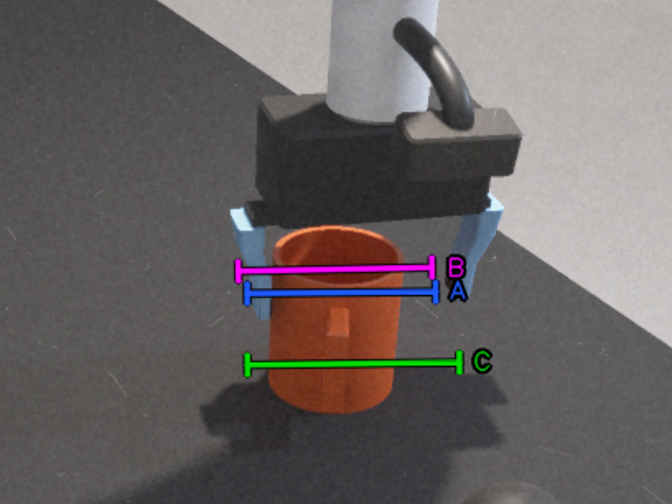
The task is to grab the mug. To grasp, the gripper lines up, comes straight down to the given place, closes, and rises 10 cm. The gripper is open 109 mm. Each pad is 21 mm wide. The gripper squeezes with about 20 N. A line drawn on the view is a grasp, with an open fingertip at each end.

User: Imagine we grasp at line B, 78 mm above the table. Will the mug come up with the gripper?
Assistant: Yes.
